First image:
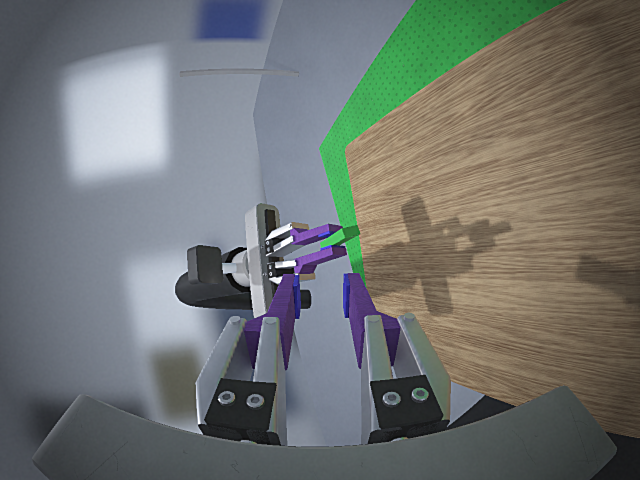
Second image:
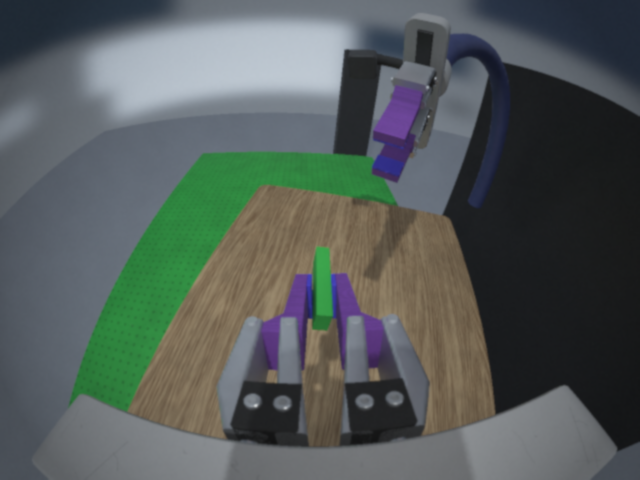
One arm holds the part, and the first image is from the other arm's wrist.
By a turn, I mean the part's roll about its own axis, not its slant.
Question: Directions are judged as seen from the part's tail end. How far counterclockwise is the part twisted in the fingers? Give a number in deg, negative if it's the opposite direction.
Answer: -10
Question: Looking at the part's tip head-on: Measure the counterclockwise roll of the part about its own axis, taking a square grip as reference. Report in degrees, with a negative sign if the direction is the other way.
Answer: +10
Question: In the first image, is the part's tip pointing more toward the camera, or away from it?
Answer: Toward
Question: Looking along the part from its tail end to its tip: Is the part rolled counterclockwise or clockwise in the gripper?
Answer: Clockwise
